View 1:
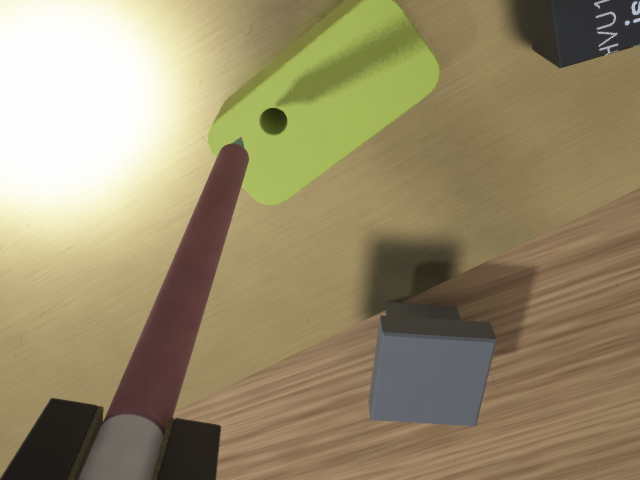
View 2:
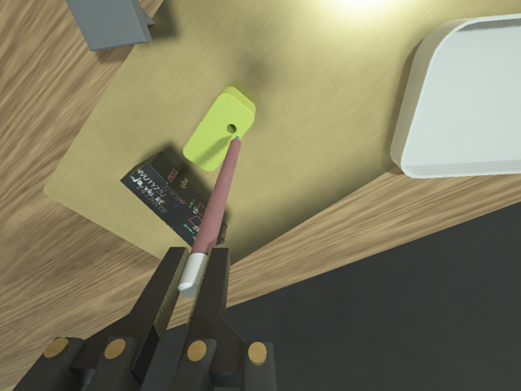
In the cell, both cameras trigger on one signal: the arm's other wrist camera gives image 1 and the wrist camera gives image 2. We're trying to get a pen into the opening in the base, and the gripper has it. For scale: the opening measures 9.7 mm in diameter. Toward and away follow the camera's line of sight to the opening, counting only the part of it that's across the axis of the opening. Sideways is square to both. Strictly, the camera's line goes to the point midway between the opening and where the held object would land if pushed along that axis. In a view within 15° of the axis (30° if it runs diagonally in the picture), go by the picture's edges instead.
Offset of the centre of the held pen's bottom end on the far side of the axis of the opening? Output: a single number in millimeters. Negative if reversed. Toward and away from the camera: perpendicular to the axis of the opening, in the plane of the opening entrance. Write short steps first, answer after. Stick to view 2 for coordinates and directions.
View 2: leading end at [238, 135], opening at [231, 129]
View 1: leading end at [240, 138], opening at [273, 121]
Let g be the gap along the axis, d the offset away from view 2's camera, and s the offset to the right in view 2
s ≈ 7.8 mm
In view 2 it looks 2.4 mm out along the axis: 0.38 g + 0.92 d - 0.04 s = 2.4
In view 1 it looks 7.8 mm out along the axis: 0.3 g - 0.9 d - 0.32 s = 7.8
Solving: g = 19.3 mm, d = -5.0 mm
Answer: -5.0
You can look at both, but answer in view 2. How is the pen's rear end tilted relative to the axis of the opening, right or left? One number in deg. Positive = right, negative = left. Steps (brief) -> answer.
Leading end at [238, 135]
50 mm back along its center line: [230, 161]
If it were straight, that would be at [230, 161]
The difference has a component of 0.0 px right
At about 1.43 px/mm, that's 0.0 / 1.43 = 0.0 mm
Its rear end leans asin(0.0 / 50) = 0° that way
Answer: 0
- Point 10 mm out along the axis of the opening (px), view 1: [271, 130]
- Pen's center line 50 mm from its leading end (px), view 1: [218, 200]
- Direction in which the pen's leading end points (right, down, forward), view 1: [0.01, -0.46, 0.89]
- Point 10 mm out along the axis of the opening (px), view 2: [229, 132]
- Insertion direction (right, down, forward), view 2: [0.02, -0.57, 0.82]
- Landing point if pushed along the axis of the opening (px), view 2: [240, 127]
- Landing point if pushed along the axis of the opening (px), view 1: [247, 120]
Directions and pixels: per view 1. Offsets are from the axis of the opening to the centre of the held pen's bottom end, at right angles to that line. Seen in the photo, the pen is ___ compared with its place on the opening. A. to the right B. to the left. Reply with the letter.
B
